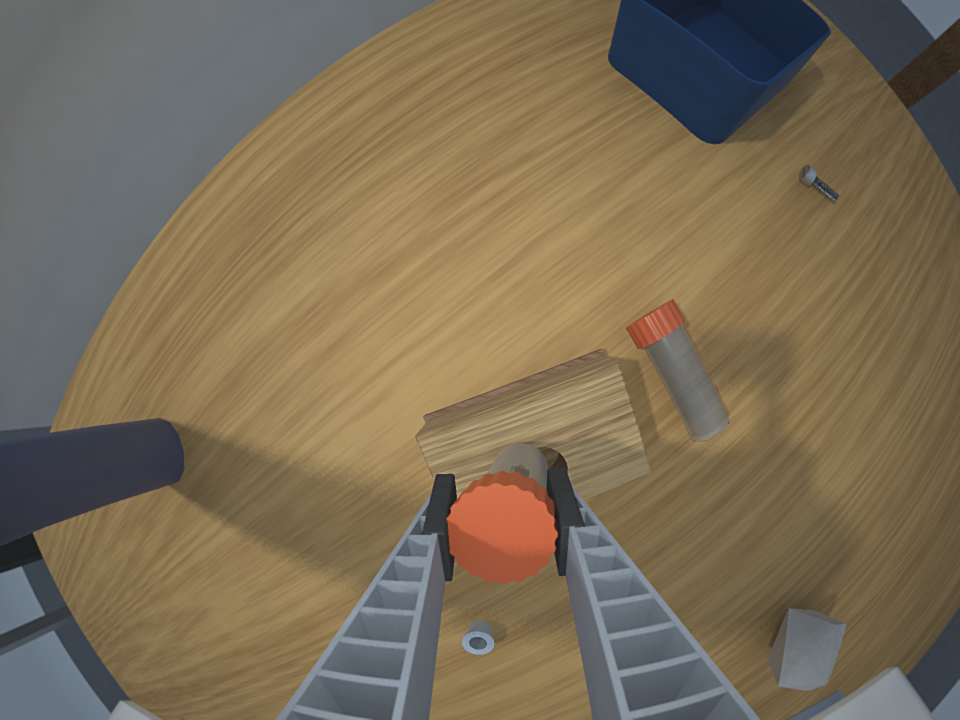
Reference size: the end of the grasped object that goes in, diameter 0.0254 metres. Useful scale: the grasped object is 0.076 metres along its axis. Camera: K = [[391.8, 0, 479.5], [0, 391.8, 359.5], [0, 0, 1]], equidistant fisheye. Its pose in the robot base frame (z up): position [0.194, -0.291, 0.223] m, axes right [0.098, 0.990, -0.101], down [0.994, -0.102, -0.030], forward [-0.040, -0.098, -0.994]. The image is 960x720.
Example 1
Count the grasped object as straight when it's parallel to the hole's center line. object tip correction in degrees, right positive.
-5
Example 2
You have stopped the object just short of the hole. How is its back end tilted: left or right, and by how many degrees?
Left, 5°
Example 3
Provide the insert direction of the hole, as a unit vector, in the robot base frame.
[-0.11, -0.03, -0.99]
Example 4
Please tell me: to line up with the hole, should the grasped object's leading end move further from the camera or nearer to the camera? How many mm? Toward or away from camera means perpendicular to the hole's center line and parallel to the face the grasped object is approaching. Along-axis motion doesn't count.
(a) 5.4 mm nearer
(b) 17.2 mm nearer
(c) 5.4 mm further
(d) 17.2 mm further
c
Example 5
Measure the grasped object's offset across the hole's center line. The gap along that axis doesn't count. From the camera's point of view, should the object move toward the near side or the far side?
Toward the far side.
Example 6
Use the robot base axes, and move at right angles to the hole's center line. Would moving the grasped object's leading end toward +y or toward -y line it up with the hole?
+y
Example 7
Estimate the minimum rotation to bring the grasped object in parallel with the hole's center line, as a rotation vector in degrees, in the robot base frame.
[-6, 6, 0]
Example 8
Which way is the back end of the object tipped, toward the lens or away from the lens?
Toward the lens
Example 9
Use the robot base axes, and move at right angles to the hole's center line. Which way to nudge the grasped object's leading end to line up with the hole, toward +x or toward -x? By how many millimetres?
+x, 4.5 mm
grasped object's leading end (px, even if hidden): [520, 469]
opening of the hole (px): [541, 472]
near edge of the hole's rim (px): [536, 447]
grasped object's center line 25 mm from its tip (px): [516, 484]
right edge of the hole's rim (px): [567, 467]
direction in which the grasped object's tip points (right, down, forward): [0.18, 0.02, 0.98]
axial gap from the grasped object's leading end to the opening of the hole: 4.7 mm
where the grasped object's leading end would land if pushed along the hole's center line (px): [520, 465]
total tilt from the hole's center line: 9°
